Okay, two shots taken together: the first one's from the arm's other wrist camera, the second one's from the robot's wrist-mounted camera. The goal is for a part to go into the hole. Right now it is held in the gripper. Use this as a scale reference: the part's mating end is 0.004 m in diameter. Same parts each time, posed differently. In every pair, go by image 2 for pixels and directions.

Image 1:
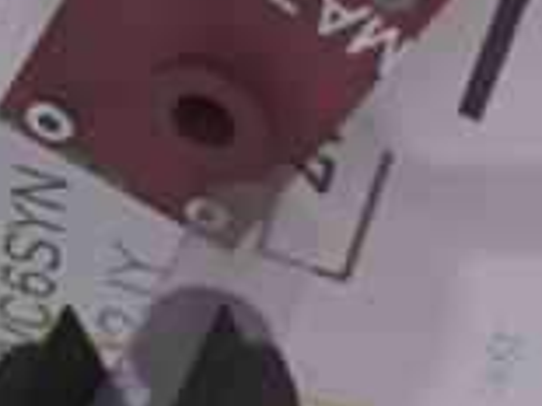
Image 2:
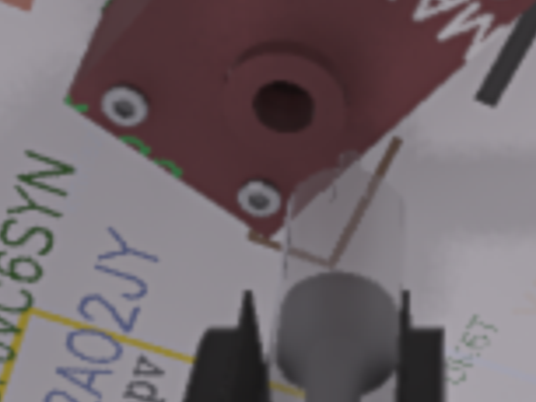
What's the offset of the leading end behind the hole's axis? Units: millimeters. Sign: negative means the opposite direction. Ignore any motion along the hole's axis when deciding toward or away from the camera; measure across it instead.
5.8
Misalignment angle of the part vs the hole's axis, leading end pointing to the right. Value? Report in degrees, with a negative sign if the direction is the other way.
-1
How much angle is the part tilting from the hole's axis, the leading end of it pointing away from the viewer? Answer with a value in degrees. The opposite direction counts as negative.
2
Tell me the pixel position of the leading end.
[351, 161]
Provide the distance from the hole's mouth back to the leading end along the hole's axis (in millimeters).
0.2 mm

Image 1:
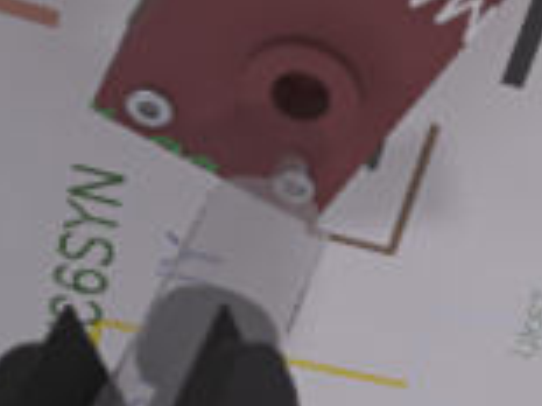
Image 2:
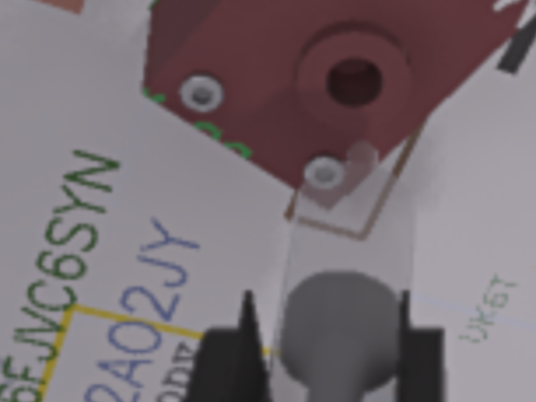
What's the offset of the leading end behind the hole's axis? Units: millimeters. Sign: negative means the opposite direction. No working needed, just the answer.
2.3
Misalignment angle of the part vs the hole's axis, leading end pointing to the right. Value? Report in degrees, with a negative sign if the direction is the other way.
8
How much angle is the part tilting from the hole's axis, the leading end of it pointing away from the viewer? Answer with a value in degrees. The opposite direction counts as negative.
0
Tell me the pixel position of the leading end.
[362, 152]
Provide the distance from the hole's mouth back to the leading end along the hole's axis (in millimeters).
11.8 mm

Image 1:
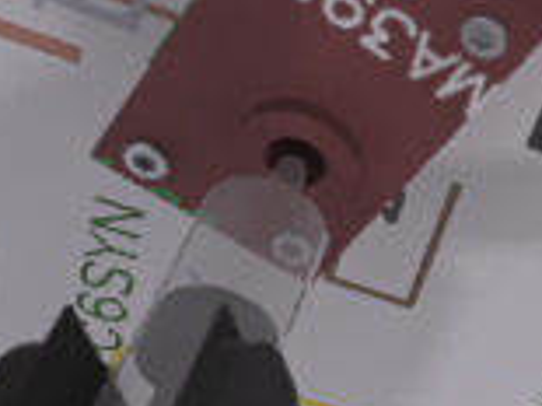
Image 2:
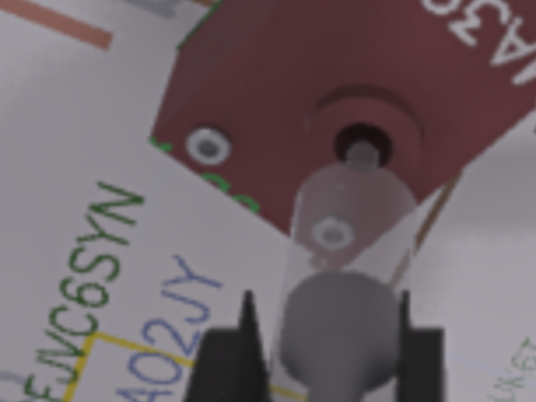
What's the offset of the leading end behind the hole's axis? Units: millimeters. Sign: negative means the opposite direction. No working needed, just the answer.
0.0
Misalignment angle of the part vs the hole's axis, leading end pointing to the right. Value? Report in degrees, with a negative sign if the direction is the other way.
0
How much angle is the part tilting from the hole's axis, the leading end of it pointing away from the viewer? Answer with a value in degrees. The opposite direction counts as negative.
0
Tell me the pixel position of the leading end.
[362, 152]
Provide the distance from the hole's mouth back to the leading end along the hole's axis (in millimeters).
0.9 mm
